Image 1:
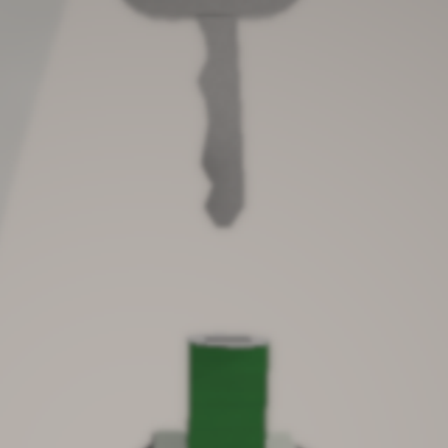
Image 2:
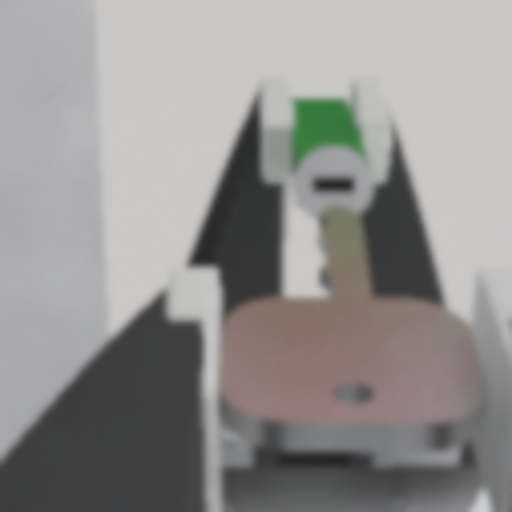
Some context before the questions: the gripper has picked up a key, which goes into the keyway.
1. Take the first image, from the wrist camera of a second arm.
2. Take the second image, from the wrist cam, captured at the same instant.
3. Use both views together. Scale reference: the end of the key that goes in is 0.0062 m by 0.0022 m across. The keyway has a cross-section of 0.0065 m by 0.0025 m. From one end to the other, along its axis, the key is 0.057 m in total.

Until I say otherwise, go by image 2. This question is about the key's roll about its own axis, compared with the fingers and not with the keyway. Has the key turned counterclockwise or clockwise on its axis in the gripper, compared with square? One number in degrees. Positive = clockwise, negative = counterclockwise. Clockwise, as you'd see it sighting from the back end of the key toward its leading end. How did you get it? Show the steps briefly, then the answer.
Across its leading end, its midline runs from [329, 213] to [343, 213]
Square in the fingers, that would run from [329, 213] to [343, 213]
So it's rolled about 0°
So: 0
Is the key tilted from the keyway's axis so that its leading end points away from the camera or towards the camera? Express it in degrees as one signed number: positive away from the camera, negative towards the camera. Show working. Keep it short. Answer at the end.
If it were straight, the key would be seen about 21° from end-on
It's seen about 21° from end-on
Its back end leans 21 - 21 = 0°
So: 0
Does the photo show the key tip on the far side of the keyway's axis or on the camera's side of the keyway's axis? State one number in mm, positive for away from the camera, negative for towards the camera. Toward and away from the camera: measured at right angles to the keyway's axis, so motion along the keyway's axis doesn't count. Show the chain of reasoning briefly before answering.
Image 2: leading end at [336, 213], keyway at [333, 185]
Image 1: leading end at [222, 228], keyway at [228, 339]
Let g be the gap along the axis, d the offset away from image 2's camera, and s the offset to the right in image 2
s ≈ -0.6 mm
In image 2 it looks 3.8 mm out along the axis: 0.33 g + 0.94 d = 3.8
In image 1 it looks 15.6 mm out along the axis: 0.99 g - 0.13 d + 0.05 s = 15.6
Solving: g = 15.6 mm, d = -1.4 mm
So: -1.4
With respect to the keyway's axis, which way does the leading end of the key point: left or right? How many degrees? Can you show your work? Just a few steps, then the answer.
Leading end at [336, 213]
50 mm back along its center line: [352, 401]
If it were straight, that would be at [377, 391]
The difference has a component of 25.9 px left
At about 10.21 px/mm, that's 25.9 / 10.21 = 2.5 mm
Its back end leans asin(2.5 / 50) = 3° that way, so its leading end points right
So: 3 degrees right
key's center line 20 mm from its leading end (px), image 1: [216, 86]
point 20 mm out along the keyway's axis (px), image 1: [230, 196]
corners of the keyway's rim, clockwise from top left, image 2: [312, 177], [355, 177], [355, 193], [311, 193]
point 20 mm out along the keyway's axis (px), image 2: [345, 233]
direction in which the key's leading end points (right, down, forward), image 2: [0.03, -0.47, 0.88]
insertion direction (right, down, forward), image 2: [-0.01, -0.45, 0.89]
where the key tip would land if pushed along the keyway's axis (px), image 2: [328, 177]
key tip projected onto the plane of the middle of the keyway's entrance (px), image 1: [221, 338]
